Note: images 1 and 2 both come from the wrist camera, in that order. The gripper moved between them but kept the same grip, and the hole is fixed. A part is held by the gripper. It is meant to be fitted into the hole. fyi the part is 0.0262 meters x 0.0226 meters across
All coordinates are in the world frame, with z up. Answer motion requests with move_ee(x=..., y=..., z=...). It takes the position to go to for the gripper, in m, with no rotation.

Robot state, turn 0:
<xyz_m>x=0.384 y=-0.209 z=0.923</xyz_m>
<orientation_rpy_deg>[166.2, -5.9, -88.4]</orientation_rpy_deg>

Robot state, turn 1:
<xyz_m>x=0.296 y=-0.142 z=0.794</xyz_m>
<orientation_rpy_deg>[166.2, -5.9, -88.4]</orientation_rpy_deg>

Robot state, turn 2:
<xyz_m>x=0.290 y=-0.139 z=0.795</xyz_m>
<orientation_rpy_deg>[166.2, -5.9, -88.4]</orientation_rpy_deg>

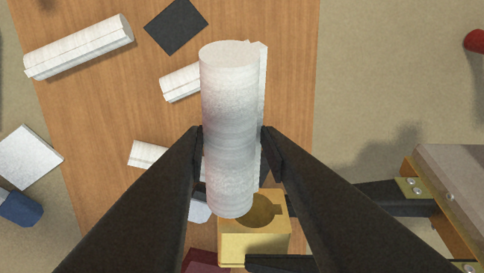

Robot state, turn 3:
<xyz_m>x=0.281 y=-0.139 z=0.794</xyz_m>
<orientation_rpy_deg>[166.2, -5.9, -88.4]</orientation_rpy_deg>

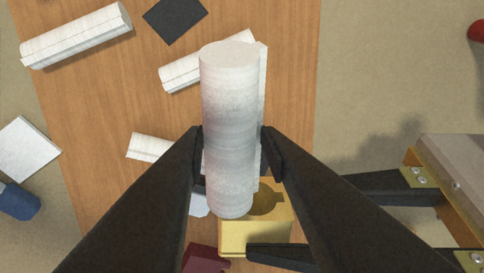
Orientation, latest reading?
[166.2, -5.9, -88.4]

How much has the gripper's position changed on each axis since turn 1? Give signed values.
x=-0.015 y=0.003 z=0.000
